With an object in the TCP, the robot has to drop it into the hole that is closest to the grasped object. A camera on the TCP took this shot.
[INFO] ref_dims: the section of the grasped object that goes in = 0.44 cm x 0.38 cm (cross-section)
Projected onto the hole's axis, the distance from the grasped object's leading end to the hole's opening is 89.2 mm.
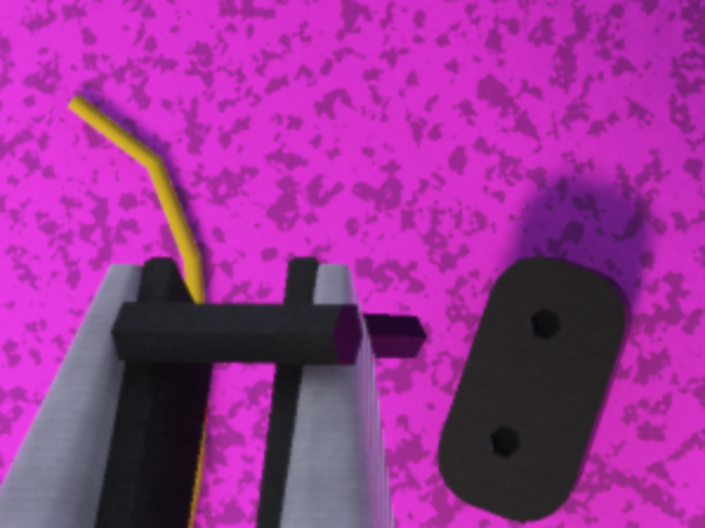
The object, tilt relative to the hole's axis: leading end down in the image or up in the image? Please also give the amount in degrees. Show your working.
Leading end at (406, 336)
30 mm back along its center line: (233, 333)
If it were straight, that would be at (309, 359)
The difference has a component of 24.7 px up in the image
At about 14.25 px/mm, that's 24.7 / 14.25 = 1.7 mm
Its tail end leans asin(1.7 / 30) = 3° that way, so its leading end points down in the image
Answer: down, 3 degrees
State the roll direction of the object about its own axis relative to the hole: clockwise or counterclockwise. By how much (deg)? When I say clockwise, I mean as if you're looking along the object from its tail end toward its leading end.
counterclockwise, 19 degrees
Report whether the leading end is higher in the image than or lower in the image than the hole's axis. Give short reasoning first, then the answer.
Leading end at (406, 336), hole at (544, 323)
Gap along the axis ≈ 89.2 mm
Pushed straight in, it lands at (540, 305)
Its miss has a component of 18.0 px up in the image
Scale that way ≈ 6.62 px/mm
Offset = 18.0 / 6.62 = 2.7 mm
Answer: higher
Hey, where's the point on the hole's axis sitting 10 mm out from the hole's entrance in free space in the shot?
(535, 326)
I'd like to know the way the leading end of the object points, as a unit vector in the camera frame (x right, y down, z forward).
[0.31, 0.17, 0.94]
